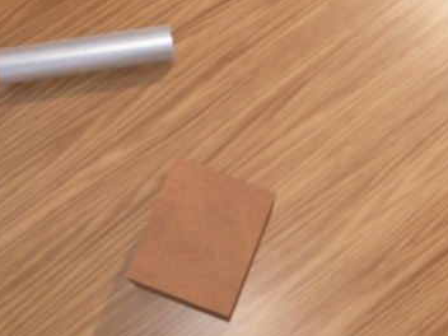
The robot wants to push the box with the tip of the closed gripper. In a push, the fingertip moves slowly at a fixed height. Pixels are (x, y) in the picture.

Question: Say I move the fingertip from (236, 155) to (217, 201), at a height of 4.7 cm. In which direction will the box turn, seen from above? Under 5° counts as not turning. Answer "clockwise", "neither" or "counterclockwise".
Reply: neither

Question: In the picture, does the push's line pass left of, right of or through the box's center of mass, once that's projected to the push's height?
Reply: Through it

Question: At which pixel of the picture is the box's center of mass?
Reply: (203, 242)

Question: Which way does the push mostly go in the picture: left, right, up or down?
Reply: down
